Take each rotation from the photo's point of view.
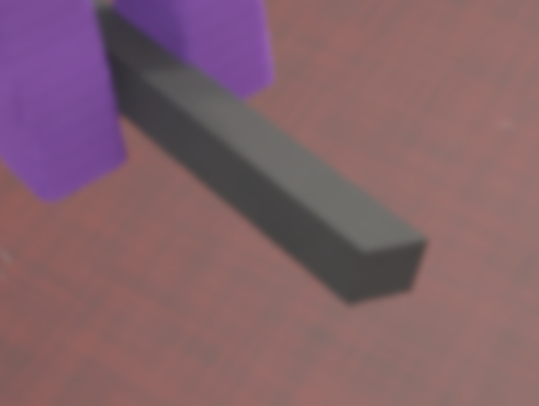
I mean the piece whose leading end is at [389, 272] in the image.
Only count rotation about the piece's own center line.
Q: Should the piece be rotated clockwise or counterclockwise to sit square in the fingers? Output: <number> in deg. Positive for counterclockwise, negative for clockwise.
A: 24
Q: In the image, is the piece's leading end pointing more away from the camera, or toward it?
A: toward
